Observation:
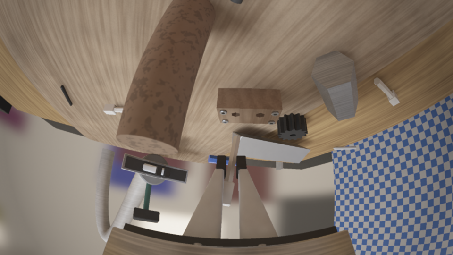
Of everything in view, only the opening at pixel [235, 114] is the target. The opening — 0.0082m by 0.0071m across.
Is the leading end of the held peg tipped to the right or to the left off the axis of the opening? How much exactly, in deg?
right, 7°
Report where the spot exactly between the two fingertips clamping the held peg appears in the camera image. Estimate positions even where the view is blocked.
(231, 161)
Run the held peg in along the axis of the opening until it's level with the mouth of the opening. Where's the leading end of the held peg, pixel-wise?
(237, 121)
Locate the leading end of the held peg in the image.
(237, 137)
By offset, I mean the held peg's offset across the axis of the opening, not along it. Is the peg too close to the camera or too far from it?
Too far
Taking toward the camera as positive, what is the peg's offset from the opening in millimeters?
-14.6 mm
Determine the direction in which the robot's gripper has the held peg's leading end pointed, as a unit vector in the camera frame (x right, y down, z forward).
[0.19, -0.84, 0.51]
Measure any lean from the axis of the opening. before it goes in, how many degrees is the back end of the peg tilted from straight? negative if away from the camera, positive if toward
+8°
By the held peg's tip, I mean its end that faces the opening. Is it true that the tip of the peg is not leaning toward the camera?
Yes
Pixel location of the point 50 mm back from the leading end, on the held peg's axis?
(226, 190)
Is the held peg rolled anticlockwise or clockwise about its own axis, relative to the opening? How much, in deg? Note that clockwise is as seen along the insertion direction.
Unclear from this view: somewhere between 44° clockwise and 15° anticlockwise. I'd look again from closer, or from another side.
